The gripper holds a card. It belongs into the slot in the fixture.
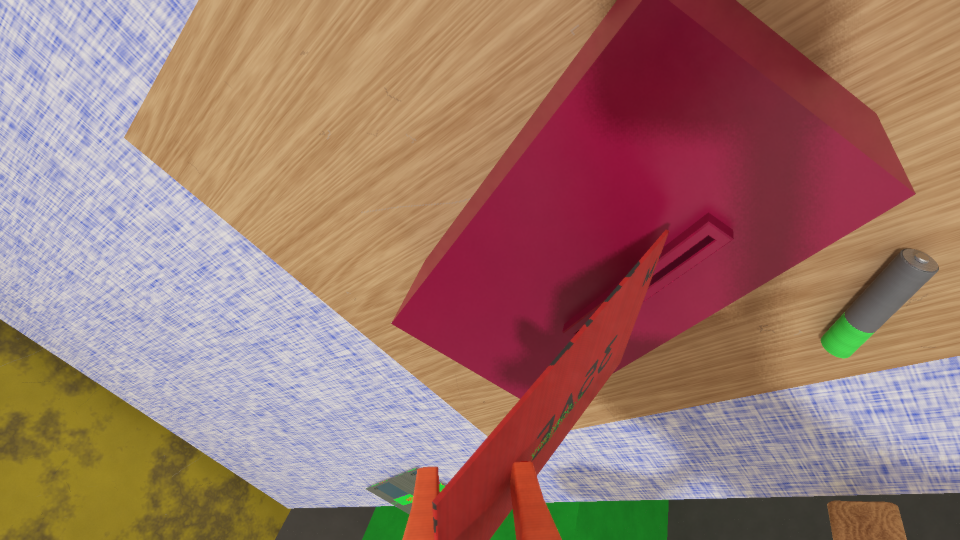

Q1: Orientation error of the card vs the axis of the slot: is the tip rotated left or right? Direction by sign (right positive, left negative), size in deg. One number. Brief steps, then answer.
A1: Tip at (640, 304)
50 mm back along its center line: (542, 428)
If it were straight, that would be at (623, 469)
The difference has a component of 84.6 px left
At about 4.64 px/mm, that's 84.6 / 4.64 = 18.2 mm
Its back end leans asin(18.2 / 50) = 21° that way, so its tip points right
So: +21

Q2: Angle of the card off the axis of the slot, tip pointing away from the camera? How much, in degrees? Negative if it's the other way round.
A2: +5

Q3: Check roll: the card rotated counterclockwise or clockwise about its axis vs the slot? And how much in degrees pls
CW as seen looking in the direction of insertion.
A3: 28° counterclockwise

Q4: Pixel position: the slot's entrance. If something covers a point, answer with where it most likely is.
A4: (635, 293)

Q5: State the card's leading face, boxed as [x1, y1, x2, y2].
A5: [619, 233, 668, 359]

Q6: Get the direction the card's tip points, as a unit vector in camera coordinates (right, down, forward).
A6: [0.62, -0.53, 0.58]

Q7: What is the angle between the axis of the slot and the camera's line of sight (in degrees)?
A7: 45

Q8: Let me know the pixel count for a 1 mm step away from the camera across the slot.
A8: 2.5

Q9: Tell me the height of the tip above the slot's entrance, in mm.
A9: 3.0

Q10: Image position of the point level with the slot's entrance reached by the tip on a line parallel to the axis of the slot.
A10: (641, 296)

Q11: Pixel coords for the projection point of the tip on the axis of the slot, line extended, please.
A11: (635, 300)
